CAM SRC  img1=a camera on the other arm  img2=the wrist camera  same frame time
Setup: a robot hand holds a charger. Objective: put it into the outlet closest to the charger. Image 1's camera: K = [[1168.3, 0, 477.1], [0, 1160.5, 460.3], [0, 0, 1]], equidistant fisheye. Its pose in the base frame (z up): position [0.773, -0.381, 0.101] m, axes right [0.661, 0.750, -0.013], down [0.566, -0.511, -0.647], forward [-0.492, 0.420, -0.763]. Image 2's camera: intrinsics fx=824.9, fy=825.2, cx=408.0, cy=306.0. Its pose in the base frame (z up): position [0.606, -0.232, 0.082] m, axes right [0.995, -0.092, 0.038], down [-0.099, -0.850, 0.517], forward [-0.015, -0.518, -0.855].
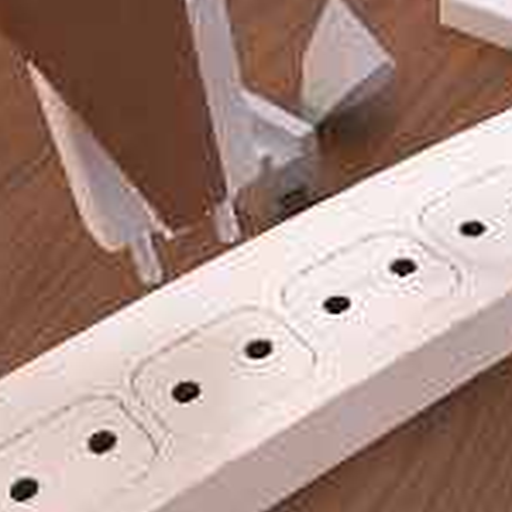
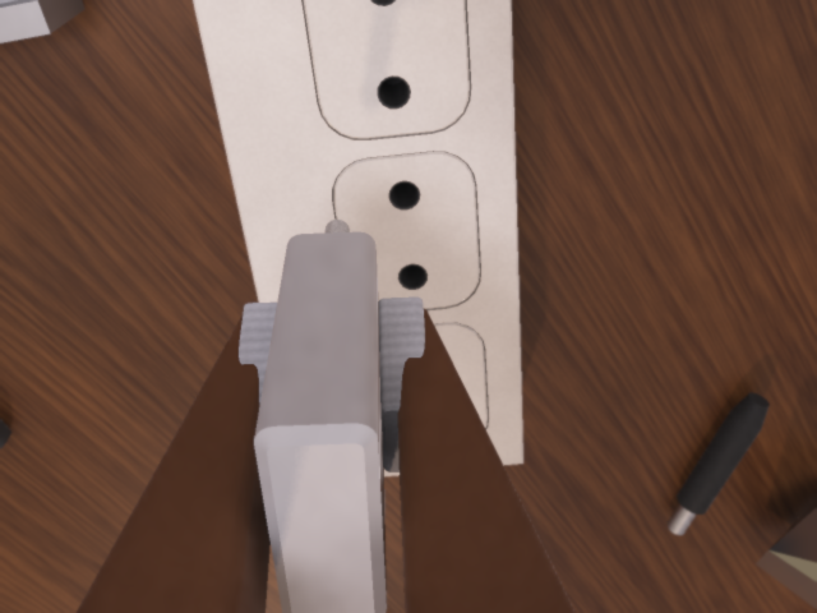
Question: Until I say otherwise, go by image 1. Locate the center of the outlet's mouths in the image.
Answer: [222, 369]

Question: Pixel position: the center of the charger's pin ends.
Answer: [191, 257]

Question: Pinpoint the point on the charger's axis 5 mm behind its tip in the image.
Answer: [185, 240]

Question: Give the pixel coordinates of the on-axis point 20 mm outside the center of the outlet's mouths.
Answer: [206, 300]

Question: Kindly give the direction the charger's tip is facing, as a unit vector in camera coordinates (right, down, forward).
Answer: [0.06, 0.62, 0.78]

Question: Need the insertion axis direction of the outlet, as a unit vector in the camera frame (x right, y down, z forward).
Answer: [0.01, 0.65, 0.76]

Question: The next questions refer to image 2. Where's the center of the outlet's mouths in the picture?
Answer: [408, 237]

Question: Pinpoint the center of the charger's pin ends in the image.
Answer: [340, 274]

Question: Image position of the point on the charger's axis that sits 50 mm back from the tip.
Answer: [329, 471]

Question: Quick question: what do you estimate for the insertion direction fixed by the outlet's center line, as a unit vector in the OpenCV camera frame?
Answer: [-0.04, -0.52, 0.86]

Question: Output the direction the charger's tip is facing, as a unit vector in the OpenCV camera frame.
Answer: [-0.04, -0.56, 0.83]

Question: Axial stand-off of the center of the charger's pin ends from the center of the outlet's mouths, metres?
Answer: 0.0211 m

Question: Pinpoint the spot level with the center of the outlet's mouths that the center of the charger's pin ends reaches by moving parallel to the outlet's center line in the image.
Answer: [344, 224]

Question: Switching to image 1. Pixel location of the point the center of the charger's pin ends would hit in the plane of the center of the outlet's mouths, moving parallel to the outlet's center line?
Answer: [208, 330]

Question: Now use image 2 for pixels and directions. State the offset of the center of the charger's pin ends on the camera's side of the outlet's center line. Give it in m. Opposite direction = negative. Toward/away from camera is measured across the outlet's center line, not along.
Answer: 0.0030

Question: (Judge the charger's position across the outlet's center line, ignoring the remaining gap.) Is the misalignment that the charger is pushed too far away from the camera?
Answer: No

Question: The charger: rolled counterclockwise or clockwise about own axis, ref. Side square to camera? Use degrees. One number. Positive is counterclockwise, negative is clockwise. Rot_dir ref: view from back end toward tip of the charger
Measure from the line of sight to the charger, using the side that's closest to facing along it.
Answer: 6.4

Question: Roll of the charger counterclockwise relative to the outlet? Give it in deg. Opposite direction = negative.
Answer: -4.2

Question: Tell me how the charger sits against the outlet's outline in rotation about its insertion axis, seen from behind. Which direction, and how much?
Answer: Clockwise, 4.2 degrees

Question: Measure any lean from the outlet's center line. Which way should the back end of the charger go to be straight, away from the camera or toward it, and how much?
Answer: Toward the camera, 3.1 degrees.

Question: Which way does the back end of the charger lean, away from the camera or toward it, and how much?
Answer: Away from the camera, 3.1 degrees.

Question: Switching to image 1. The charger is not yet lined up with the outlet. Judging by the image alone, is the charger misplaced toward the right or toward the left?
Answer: Toward the left
